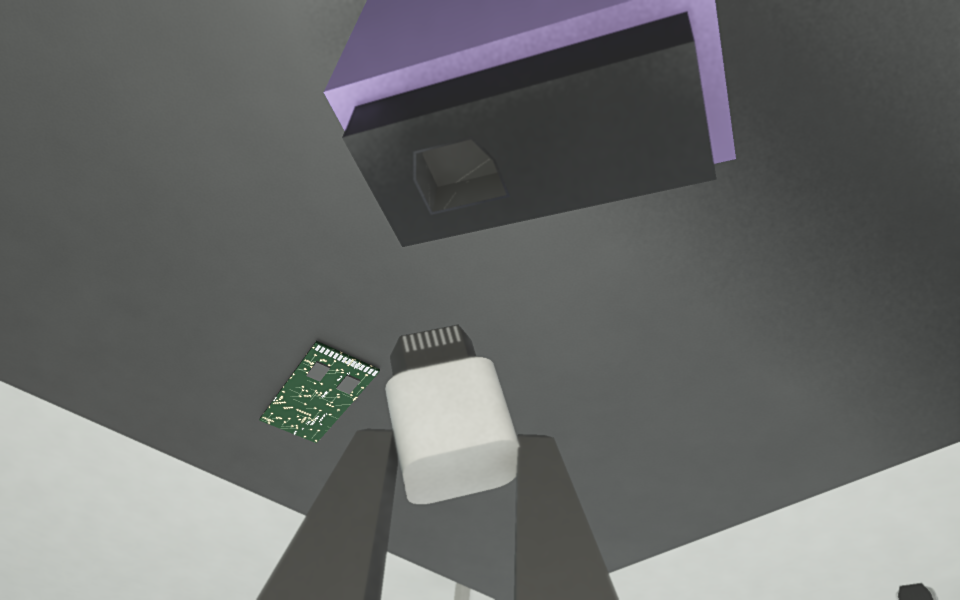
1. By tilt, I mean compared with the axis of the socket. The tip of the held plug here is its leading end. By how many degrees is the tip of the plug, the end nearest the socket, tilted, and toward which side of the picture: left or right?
20° to the left

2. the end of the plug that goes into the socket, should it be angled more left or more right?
right

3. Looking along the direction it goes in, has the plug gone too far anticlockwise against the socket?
No

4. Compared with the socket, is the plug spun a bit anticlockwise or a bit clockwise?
clockwise

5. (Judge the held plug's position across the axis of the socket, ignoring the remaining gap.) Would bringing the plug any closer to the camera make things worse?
No

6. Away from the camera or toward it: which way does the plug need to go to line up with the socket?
toward
